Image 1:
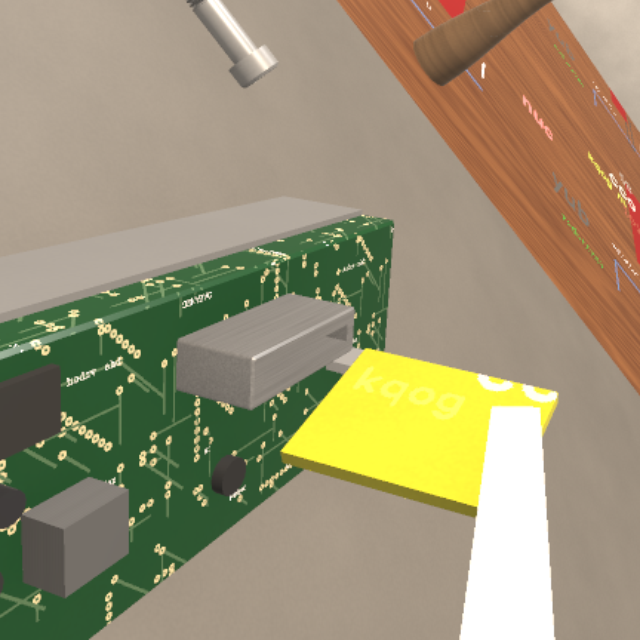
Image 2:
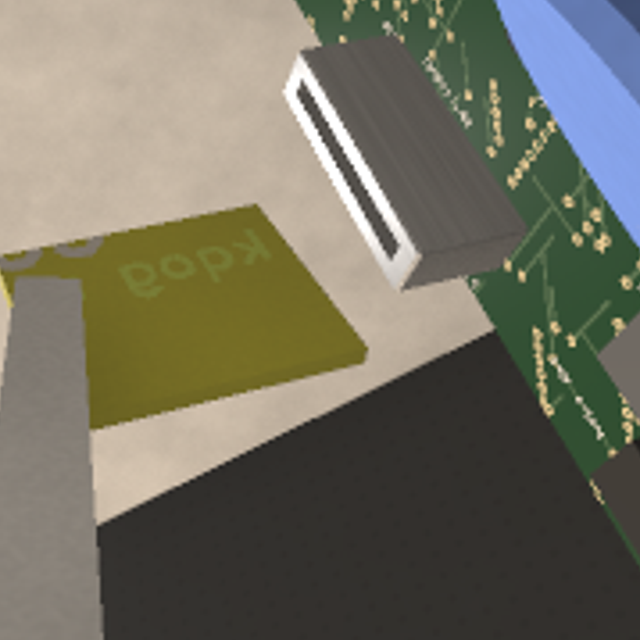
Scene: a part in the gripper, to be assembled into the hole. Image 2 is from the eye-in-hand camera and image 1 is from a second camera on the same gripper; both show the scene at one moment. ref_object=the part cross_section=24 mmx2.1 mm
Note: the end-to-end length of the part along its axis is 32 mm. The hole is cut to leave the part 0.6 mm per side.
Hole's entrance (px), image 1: (308, 354)
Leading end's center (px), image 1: (326, 400)
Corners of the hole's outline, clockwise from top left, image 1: (263, 369), (347, 324), (346, 341), (263, 389)
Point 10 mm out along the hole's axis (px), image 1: (362, 366)
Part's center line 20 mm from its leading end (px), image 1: (451, 432)
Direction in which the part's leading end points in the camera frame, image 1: [-0.94, -0.17, 0.30]
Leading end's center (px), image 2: (308, 276)
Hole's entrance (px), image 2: (344, 165)
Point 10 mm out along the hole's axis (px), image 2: (268, 180)
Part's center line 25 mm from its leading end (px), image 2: (89, 325)
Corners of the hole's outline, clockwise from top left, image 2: (302, 77), (400, 246), (390, 261), (295, 94)
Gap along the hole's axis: 11.3 mm
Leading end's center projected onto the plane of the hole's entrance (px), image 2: (399, 256)
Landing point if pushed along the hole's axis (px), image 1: (260, 383)

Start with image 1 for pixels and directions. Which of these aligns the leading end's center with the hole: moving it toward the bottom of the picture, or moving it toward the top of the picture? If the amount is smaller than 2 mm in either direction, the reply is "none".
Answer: Up

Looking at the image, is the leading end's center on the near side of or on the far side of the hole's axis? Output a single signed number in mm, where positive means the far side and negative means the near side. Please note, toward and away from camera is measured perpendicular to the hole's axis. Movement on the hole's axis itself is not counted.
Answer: -11.6

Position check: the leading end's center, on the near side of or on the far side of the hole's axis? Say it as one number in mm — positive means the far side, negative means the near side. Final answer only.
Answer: -11.6

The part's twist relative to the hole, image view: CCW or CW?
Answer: CCW

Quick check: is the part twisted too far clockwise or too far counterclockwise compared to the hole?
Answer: counterclockwise

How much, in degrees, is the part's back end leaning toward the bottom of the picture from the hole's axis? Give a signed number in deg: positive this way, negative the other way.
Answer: 0.0
